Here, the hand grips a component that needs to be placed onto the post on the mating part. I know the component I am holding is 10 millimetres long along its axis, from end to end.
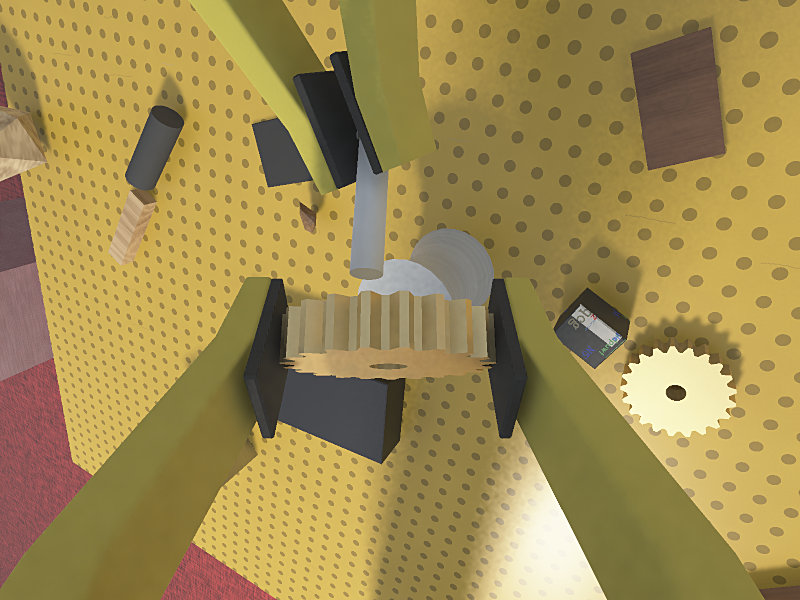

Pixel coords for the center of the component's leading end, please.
(388, 320)

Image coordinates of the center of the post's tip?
(366, 274)

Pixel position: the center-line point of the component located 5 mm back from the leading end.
(388, 343)

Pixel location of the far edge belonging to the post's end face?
(366, 279)

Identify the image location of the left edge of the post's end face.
(349, 273)

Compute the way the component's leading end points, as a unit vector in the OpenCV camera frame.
[0.00, -0.96, 0.27]

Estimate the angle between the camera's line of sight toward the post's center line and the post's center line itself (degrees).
69

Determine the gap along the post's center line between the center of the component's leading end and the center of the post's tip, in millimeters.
11.9

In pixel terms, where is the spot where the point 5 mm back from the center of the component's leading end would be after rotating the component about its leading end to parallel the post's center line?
(387, 343)

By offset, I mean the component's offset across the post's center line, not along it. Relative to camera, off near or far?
Near

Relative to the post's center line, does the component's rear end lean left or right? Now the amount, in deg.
2° right

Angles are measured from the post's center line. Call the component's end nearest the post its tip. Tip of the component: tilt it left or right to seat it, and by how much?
Right by 2°

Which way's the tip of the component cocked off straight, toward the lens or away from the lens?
Toward

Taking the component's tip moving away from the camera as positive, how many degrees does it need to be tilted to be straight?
2°
